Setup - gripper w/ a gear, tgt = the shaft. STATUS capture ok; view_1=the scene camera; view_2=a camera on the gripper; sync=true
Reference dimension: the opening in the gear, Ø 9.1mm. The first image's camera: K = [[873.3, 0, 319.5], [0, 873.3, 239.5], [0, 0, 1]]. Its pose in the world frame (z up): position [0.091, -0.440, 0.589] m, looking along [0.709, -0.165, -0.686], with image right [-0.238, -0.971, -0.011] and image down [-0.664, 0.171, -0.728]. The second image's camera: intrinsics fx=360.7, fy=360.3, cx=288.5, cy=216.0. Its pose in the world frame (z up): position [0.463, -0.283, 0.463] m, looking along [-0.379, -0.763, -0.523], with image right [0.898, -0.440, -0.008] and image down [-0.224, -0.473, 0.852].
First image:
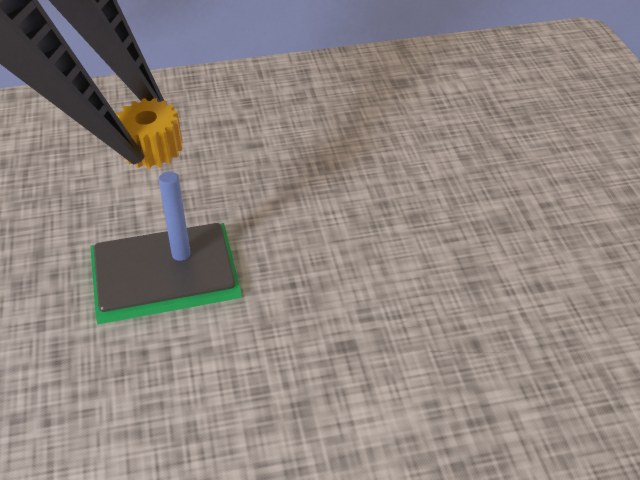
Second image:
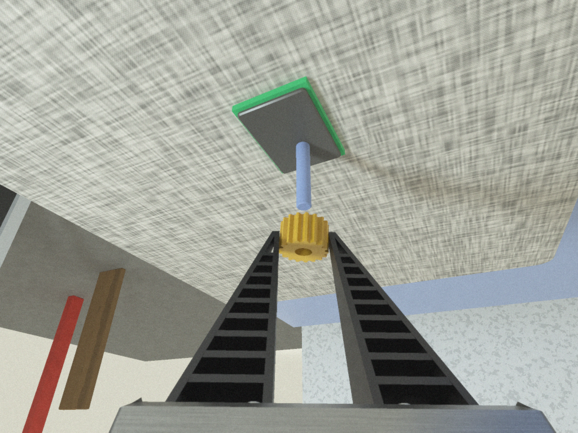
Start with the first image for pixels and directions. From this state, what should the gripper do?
Swing the gear's tail end 3° to the far side, pivoting on its leading end. Move the gear 4.6 mm right and 2.3 mm to the near side. Then guide it straight on.
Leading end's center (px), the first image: (152, 148)
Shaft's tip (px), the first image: (168, 177)
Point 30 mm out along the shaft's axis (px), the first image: (158, 120)
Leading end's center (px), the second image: (304, 224)
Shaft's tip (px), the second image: (303, 207)
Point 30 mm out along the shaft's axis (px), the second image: (304, 254)
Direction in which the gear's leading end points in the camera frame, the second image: [0.06, -0.85, 0.52]
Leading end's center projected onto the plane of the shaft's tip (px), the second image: (304, 202)
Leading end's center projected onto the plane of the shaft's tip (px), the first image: (157, 175)
